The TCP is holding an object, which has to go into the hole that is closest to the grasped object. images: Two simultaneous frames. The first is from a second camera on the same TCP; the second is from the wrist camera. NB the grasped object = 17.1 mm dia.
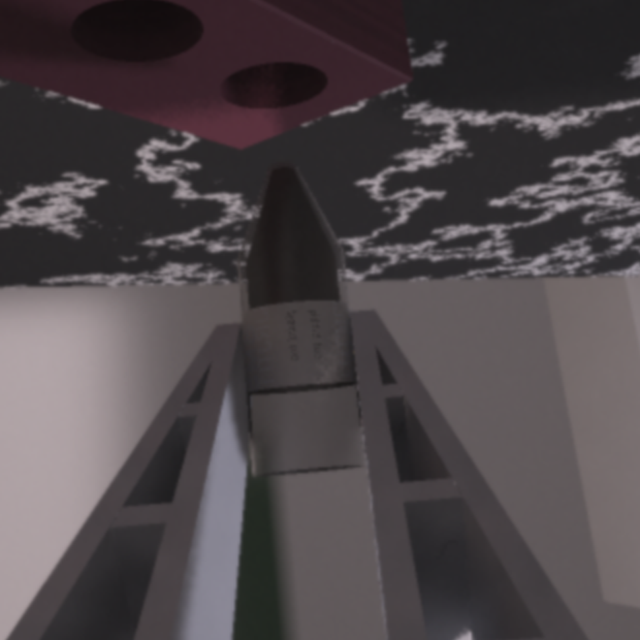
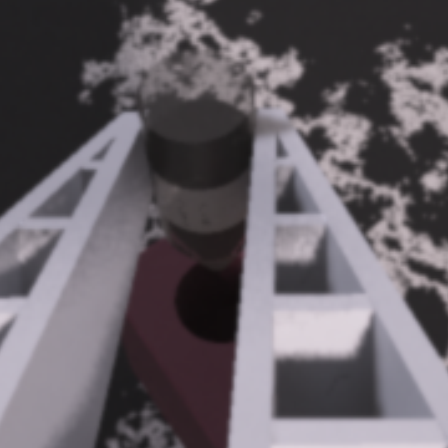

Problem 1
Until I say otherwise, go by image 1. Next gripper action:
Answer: It's lined up and straight, so slide it straight in.
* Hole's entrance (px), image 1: [273, 87]
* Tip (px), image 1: [282, 166]
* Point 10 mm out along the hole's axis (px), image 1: [279, 142]
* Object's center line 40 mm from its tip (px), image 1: [304, 413]
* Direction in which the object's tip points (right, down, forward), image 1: [-0.09, -0.96, 0.27]
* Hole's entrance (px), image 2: [223, 297]
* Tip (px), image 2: [217, 260]
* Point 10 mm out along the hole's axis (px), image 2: [219, 272]
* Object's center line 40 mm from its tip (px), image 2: [199, 128]
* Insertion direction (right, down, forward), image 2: [0.07, 0.61, 0.79]
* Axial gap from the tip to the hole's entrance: 14.2 mm
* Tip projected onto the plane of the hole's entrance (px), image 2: [223, 296]
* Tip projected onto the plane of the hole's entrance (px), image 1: [274, 87]
